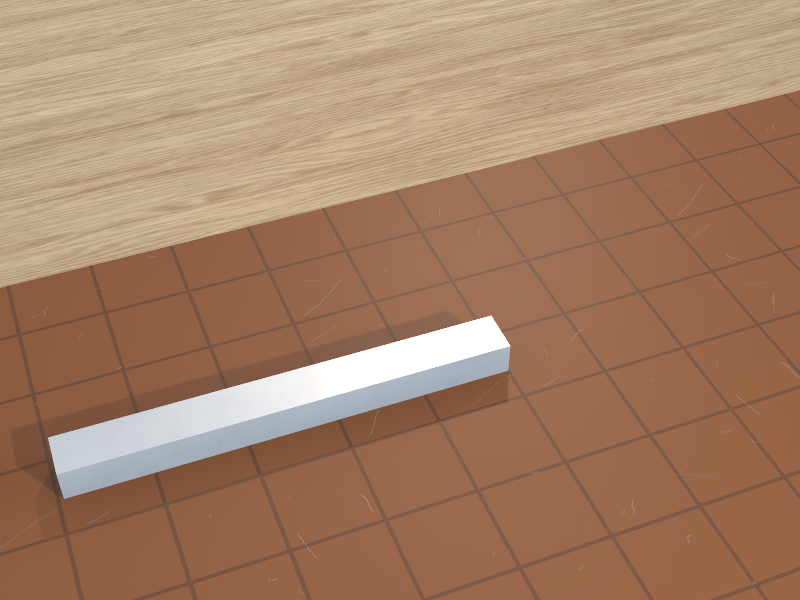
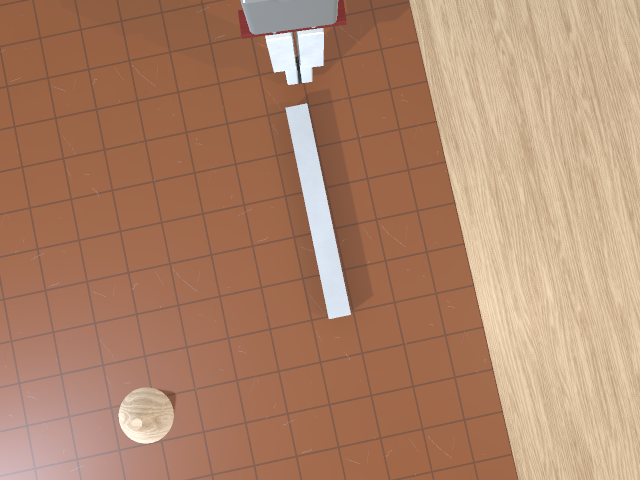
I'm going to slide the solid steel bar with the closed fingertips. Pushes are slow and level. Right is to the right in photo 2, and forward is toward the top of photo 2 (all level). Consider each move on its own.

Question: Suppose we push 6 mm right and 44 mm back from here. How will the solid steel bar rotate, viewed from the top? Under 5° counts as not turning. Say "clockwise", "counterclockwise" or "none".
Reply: none

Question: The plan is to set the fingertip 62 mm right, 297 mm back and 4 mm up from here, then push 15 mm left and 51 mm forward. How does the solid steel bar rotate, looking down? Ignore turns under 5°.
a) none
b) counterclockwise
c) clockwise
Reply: a

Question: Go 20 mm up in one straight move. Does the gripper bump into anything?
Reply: No.

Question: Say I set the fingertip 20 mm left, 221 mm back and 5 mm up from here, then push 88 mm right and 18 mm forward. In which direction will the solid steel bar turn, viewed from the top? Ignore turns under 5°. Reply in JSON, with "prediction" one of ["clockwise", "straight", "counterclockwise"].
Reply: {"prediction": "counterclockwise"}

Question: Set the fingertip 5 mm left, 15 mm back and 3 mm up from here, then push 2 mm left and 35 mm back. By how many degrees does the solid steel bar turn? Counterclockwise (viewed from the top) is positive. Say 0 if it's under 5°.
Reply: 0
